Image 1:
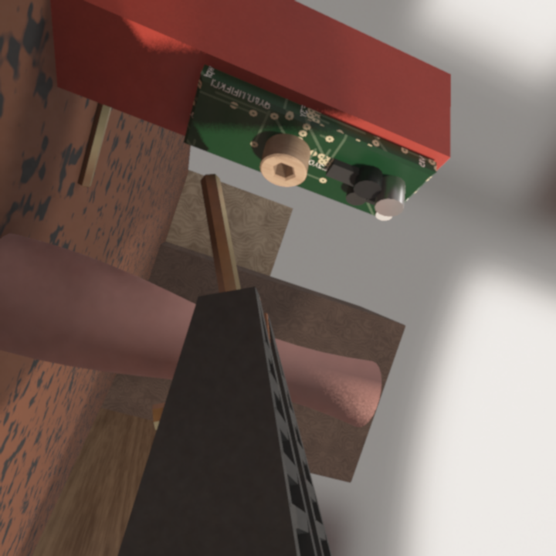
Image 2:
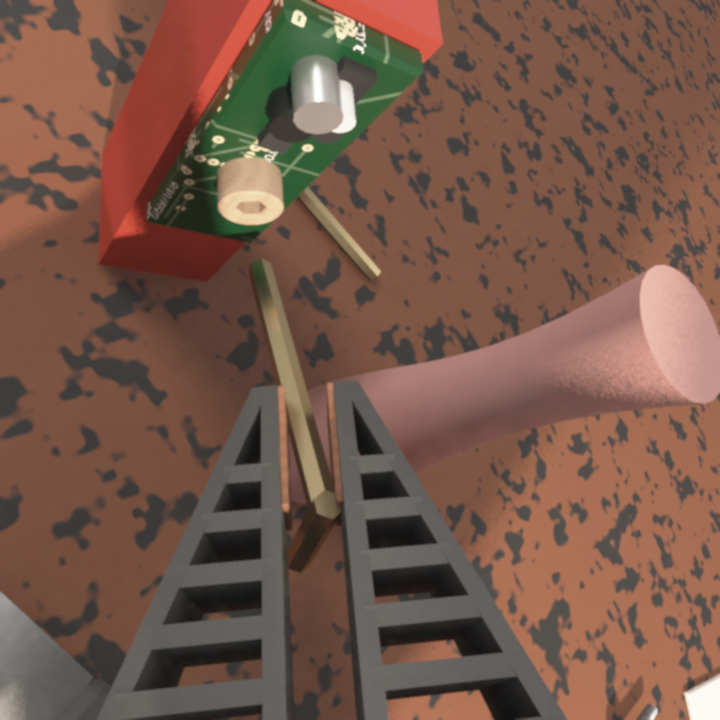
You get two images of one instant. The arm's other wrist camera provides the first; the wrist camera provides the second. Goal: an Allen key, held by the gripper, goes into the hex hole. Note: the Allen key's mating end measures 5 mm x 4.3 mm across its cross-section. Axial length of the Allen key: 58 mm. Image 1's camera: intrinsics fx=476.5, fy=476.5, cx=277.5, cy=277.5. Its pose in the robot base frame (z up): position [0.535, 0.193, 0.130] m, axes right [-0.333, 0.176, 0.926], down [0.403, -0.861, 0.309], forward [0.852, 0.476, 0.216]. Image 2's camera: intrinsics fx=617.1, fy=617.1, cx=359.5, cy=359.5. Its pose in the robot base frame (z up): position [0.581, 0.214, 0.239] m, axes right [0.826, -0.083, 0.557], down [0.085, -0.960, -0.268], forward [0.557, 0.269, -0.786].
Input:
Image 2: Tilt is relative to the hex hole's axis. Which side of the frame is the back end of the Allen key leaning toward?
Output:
Right
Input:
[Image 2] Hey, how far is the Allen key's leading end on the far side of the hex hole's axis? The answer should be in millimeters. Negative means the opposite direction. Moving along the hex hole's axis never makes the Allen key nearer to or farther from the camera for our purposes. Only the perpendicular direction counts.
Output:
18.3
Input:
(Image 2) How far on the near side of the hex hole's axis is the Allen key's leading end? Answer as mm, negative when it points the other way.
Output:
-18.3
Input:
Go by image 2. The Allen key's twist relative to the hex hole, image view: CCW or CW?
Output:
CCW
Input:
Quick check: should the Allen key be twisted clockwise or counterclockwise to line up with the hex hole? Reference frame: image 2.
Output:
clockwise
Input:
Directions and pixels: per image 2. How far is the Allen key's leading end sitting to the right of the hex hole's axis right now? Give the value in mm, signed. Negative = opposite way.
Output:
1.1
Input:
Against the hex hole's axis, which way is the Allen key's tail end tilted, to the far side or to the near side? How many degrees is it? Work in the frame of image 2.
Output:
near side, 21 degrees
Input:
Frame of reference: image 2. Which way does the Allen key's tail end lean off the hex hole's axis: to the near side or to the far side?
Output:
near side
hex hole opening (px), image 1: (282, 172)
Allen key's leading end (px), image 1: (209, 178)
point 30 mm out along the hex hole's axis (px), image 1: (259, 277)
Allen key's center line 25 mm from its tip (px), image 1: (225, 267)
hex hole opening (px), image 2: (251, 210)
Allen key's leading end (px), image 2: (259, 266)
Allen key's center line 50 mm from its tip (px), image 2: (316, 481)
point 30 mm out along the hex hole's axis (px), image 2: (257, 370)
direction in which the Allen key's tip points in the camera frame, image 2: [-0.28, -0.78, 0.56]
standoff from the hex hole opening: 2.6 mm
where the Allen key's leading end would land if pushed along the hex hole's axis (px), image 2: (258, 254)
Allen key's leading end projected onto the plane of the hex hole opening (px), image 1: (212, 170)
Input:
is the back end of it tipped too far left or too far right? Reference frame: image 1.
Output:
right
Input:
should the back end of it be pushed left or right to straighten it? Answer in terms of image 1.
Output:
left
